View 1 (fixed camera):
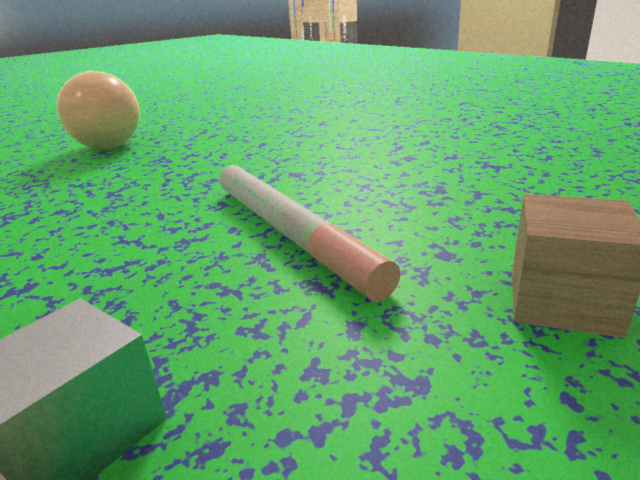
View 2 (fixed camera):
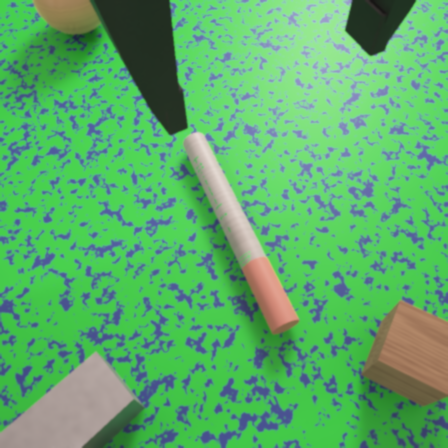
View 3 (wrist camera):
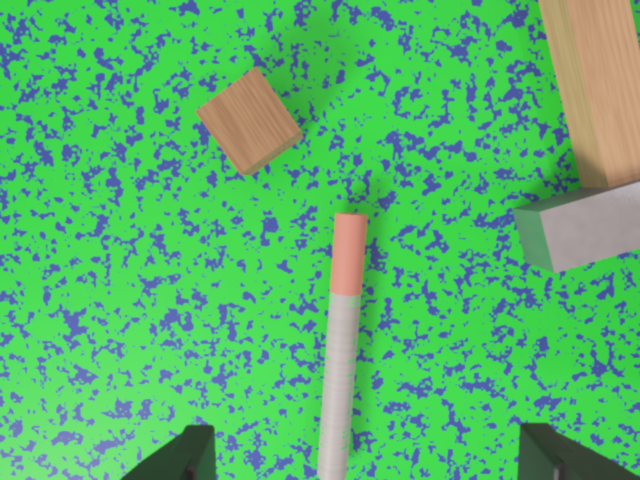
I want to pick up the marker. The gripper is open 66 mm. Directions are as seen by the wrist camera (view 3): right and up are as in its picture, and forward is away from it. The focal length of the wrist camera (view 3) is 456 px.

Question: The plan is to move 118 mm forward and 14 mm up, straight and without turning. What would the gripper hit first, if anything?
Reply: Nothing

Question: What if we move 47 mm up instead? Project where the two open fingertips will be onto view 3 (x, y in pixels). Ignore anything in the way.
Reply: (216, 244) and (517, 242)

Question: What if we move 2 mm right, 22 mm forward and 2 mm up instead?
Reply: (243, 411) and (489, 409)
